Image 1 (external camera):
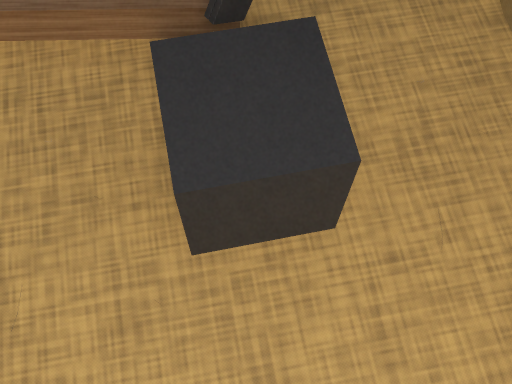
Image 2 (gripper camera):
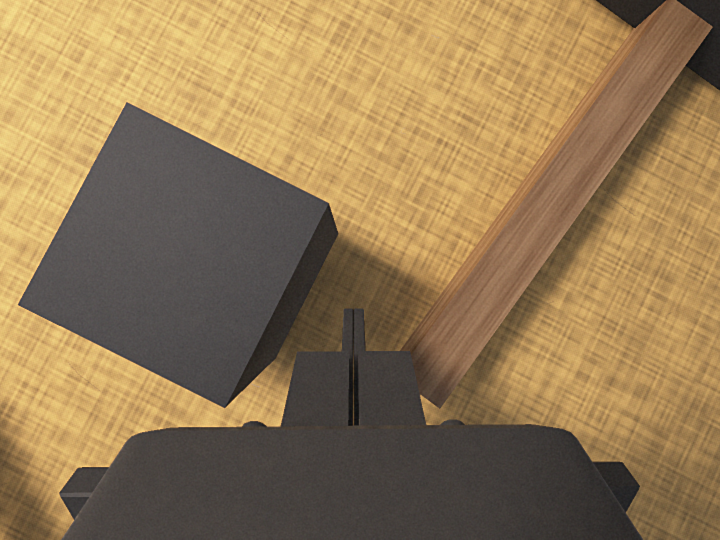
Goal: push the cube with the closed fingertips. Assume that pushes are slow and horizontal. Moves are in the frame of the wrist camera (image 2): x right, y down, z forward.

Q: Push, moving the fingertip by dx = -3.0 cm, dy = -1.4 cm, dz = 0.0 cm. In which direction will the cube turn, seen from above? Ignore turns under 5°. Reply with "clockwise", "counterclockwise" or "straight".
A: straight
